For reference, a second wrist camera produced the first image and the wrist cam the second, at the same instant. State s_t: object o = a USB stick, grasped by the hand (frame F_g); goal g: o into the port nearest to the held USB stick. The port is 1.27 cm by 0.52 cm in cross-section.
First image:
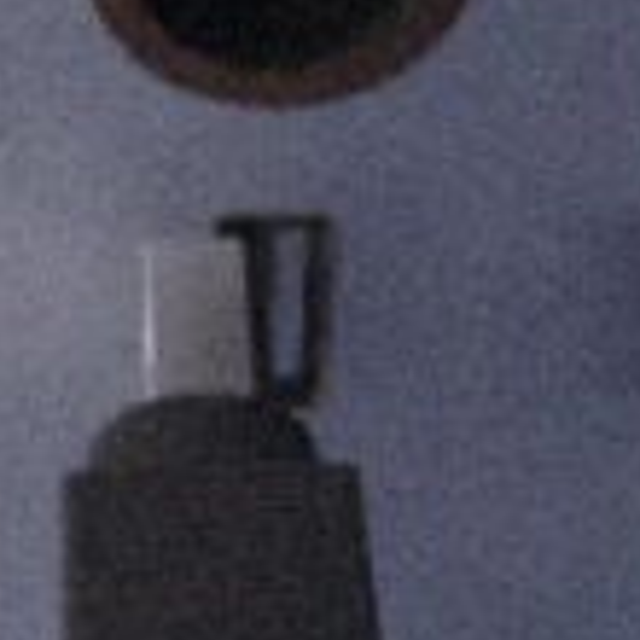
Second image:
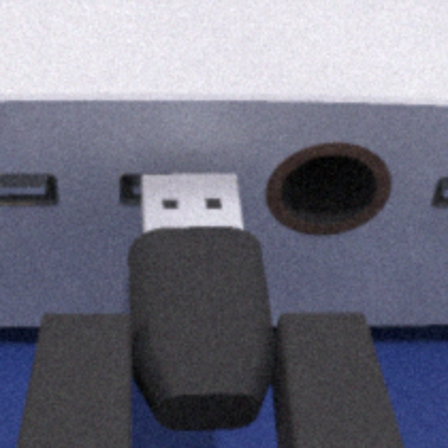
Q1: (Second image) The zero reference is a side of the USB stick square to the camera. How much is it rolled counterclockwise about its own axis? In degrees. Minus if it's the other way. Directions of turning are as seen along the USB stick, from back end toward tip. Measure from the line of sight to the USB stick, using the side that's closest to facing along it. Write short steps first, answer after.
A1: Across its tip, its midline runs from (141, 186) to (235, 185)
Square to the camera, that would run from (141, 190) to (235, 181)
So it's rolled about 6° clockwise
=> -6
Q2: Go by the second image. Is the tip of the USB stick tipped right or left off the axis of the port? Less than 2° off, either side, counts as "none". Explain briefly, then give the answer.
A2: Tip at (188, 185)
30 mm back along its center line: (204, 375)
If it were straight, that would be at (198, 376)
The difference has a component of 6.9 px right
At about 9.25 px/mm, that's 6.9 / 9.25 = 0.7 mm
Its back end leans asin(0.7 / 30) = 1° that way, so its tip points left
=> none
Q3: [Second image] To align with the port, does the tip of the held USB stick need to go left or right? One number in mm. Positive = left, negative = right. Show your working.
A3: Tip at (188, 185), port at (169, 189)
Gap along the axis ≈ 3.5 mm
Pushed straight in, it lands at (187, 167)
Its miss has a component of 19.1 px right
Scale that way ≈ 7.59 px/mm
Offset = 19.1 / 7.59 = 2.5 mm
=> 2.5
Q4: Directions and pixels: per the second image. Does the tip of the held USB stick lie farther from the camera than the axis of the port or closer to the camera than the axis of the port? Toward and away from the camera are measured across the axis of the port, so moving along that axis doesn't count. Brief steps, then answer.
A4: The second image: tip at (188, 185), port at (169, 189)
The first image: tip at (192, 333), port at (271, 316)
Let g be the gap along the axis, d the offset away from the second image's camera, and s the offset to the right in the second image
s ≈ 2.5 mm
In the second image it looks -0.4 mm out along the axis: 0.69 g + 0.73 d - 0.01 s = -0.4
In the first image it looks -3.8 mm across the axis (right is positive): 1.0 d + 0.03 s = -3.8
Solving: g = 3.6 mm, d = -3.9 mm
=> Closer
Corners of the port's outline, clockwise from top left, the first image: (219, 218), (329, 216), (319, 408), (216, 410)
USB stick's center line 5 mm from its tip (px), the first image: (196, 406)
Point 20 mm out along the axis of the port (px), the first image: (299, 630)
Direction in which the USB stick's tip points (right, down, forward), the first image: [0.01, -0.73, 0.68]
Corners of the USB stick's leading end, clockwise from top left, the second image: (141, 173), (236, 172), (233, 198), (141, 199)
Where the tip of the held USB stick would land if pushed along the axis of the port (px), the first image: (189, 283)
